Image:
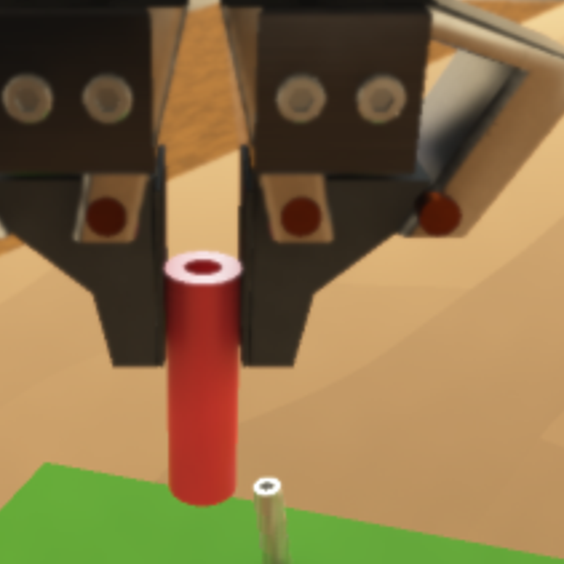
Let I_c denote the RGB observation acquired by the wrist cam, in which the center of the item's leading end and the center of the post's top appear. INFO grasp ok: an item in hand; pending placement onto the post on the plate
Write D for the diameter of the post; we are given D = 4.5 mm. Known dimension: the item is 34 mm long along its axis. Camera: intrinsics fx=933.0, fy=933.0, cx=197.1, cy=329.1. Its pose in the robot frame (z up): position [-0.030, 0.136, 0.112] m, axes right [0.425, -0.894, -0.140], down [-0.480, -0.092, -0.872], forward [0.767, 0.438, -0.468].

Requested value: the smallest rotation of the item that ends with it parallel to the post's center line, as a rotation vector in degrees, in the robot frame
[-7, -3, 0]

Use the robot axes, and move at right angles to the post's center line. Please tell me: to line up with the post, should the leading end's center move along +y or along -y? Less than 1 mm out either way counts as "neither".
-y

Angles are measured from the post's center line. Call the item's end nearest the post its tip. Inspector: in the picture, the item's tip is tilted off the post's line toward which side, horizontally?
Left

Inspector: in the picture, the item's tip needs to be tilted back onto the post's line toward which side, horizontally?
Right
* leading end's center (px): (202,486)
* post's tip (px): (267,486)
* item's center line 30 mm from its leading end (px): (203,292)
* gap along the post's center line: 1.4 mm
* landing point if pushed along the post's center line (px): (203,493)
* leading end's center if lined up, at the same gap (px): (266,478)
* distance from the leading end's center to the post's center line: 8.9 mm
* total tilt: 8 degrees
